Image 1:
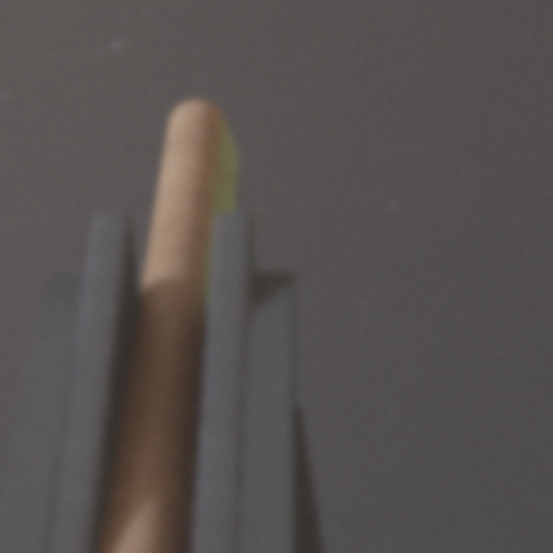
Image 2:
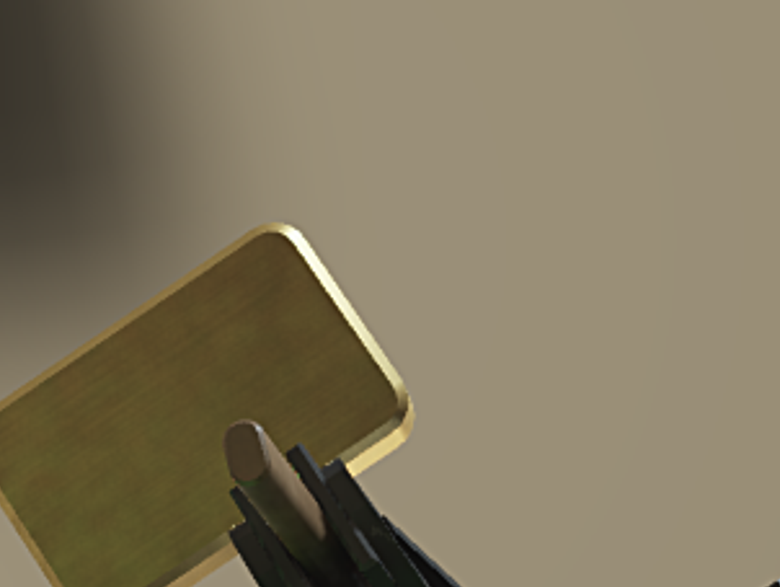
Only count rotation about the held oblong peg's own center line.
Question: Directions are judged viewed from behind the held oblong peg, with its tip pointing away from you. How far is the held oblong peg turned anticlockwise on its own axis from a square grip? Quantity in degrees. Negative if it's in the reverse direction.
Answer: +17

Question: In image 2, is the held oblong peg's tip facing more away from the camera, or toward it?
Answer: toward

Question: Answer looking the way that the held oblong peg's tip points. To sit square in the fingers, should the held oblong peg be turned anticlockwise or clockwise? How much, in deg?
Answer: clockwise, 17 deg

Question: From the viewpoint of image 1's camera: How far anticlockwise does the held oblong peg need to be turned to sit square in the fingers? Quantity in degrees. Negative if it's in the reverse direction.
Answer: -17
